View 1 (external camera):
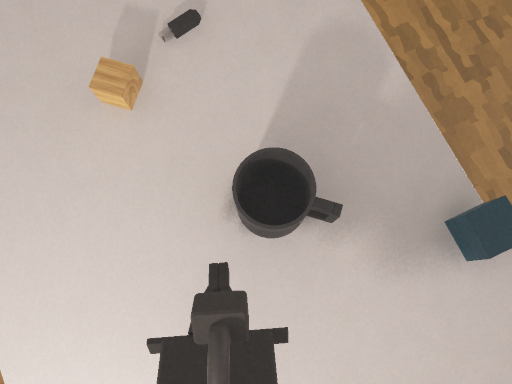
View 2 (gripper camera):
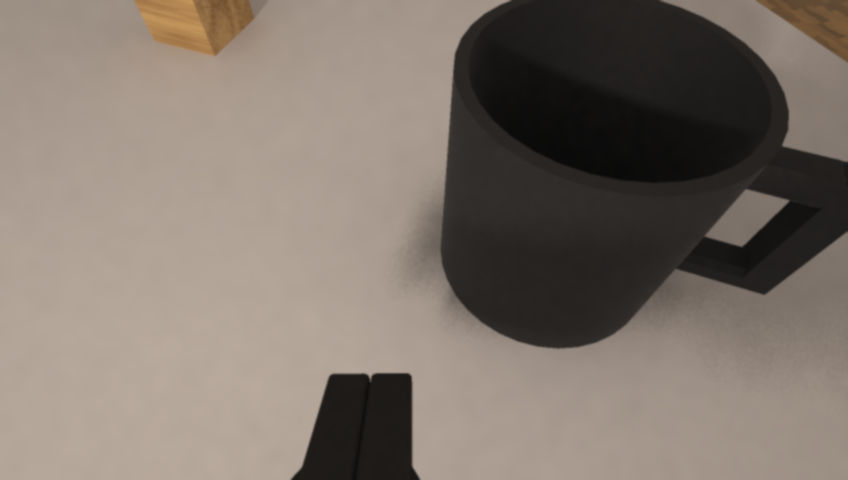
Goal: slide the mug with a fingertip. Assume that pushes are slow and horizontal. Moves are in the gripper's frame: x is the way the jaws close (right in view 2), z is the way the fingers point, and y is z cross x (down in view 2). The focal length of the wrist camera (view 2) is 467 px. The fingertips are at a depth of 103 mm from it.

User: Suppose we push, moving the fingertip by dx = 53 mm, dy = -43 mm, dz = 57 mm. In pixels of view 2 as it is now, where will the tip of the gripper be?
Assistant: (553, 167)

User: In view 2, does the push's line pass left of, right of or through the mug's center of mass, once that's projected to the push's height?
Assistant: Left of it

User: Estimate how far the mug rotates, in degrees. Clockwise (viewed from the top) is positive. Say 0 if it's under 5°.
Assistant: 19

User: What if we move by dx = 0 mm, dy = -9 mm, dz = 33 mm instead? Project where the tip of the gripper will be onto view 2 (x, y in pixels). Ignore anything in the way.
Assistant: (381, 303)

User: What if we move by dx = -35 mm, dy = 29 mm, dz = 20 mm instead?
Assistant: (254, 449)

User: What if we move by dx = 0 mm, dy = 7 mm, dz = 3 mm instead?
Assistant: (374, 424)
